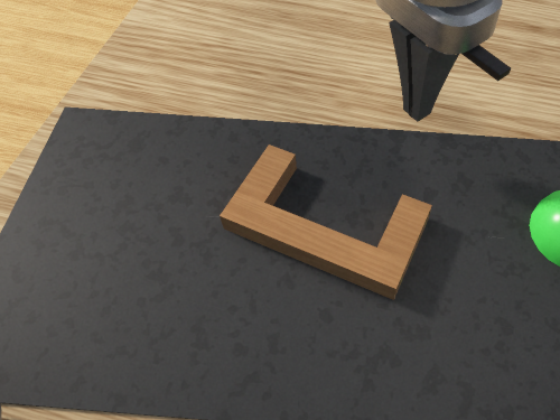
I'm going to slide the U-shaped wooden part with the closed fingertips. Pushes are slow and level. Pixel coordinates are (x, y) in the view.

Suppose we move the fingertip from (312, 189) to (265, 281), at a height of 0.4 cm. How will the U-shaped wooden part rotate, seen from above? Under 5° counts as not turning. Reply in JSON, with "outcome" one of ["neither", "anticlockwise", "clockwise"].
{"outcome": "anticlockwise"}
